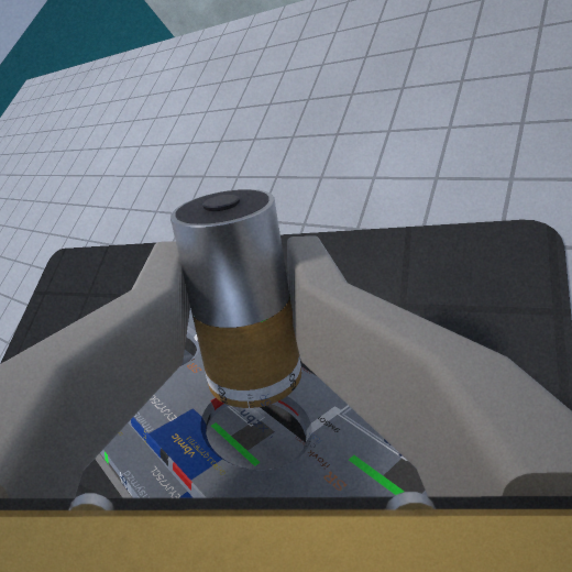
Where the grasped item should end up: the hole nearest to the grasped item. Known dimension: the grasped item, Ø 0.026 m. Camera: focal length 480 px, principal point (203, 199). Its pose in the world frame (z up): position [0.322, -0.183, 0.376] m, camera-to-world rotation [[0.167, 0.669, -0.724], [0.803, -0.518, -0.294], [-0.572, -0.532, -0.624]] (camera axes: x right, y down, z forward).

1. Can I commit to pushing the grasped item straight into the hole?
No. Tilt the grasped item's rear end 10° right, pivoting on its leading end. Shift the grasped item 0.6 mm right and 5.2 mm towards the camera. Then guide it straight in.
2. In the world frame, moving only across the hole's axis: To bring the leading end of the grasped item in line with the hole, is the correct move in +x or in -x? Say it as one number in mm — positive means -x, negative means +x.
-4.6
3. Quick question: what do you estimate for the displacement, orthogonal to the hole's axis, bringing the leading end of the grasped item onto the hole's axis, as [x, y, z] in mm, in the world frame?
[4.6, 0.7, 2.3]
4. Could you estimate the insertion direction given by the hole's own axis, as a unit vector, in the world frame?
[0.43, -0.57, -0.71]
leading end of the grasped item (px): (254, 375)
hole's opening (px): (255, 424)
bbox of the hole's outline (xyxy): [205, 390, 306, 465]
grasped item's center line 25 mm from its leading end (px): (238, 295)
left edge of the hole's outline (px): (206, 420)
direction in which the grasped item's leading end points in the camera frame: [0.19, 0.94, 0.28]
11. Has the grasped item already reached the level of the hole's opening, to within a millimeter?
no
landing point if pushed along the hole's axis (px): (253, 410)
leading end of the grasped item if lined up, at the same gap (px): (256, 387)
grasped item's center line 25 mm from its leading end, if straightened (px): (255, 293)
